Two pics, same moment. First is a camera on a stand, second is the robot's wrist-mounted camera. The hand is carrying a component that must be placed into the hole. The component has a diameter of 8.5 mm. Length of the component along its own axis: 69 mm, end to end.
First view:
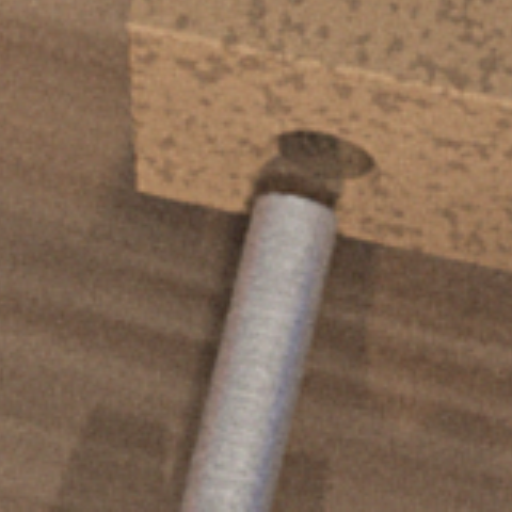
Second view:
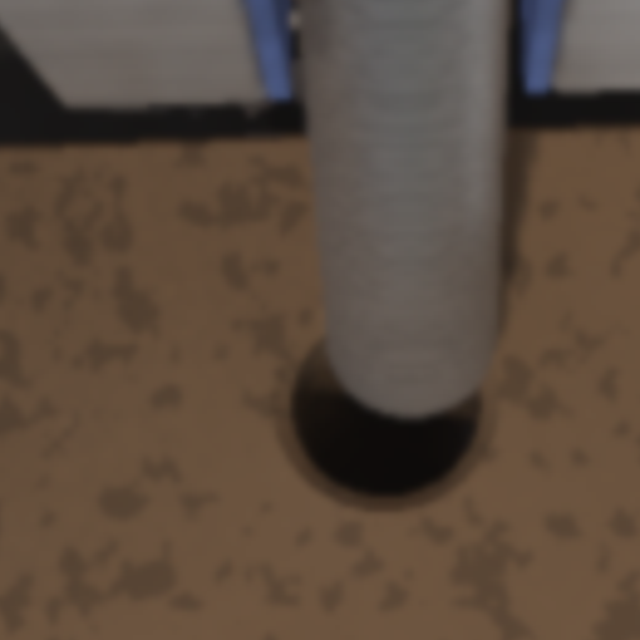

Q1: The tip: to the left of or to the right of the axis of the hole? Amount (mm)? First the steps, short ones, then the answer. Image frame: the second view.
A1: Tip at x=411, y=337, hole at x=385, y=399
Gap along the axis ≈ 5.1 mm
Pushed straight in, it lands at x=412, y=363
Its miss has a component of 26.0 px right
Scale that way ≈ 19.5 px/mm
Offset = 26.0 / 19.5 = 1.3 mm
Answer: 1.3 mm right
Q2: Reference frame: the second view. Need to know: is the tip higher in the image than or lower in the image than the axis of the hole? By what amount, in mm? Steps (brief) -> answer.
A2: Tip at x=411, y=337, hole at x=385, y=399
Gap along the axis ≈ 5.1 mm
Pushed straight in, it lands at x=412, y=363
Its miss has a component of 35.7 px toward the top of the picture
Scale that way ≈ 18.96 px/mm
Offset = 35.7 / 18.96 = 1.9 mm
Answer: 1.9 mm higher
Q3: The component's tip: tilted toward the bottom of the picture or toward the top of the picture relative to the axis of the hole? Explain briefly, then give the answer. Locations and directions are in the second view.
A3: Tip at x=411, y=337
30 mm back along its center line: x=404, y=33
If it were straight, that would be at x=404, y=134
The difference has a component of 104.4 px toward the top of the picture
At about 23.17 px/mm, that's 104.4 / 23.17 = 4.5 mm
Its rear end leans asin(4.5 / 30) = 9° that way, so its tip points toward the bottom of the picture
Answer: Down
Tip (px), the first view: x=297, y=211
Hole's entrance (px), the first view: x=322, y=161
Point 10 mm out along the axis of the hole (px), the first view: x=300, y=249
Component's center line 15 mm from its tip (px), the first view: x=262, y=354
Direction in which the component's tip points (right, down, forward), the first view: [0.26, -0.86, 0.44]
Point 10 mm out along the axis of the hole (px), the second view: x=382, y=347
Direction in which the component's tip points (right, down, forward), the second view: [-0.04, 0.50, 0.86]
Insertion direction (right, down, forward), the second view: [-0.05, 0.36, 0.93]
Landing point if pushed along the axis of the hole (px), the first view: x=308, y=167
